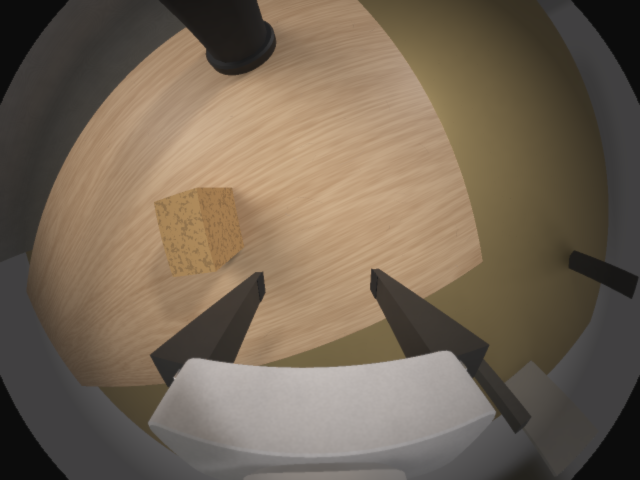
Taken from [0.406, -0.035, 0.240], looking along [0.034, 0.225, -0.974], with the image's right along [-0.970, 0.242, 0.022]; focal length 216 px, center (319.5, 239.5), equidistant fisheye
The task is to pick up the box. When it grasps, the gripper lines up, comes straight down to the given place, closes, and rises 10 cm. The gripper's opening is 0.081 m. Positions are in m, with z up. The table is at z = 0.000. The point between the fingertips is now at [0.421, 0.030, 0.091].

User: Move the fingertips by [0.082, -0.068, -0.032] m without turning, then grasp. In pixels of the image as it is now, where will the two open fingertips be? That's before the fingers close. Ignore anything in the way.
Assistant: [177, 219] and [253, 214]

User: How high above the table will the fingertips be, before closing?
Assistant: 0.059 m

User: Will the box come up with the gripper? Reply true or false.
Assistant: false
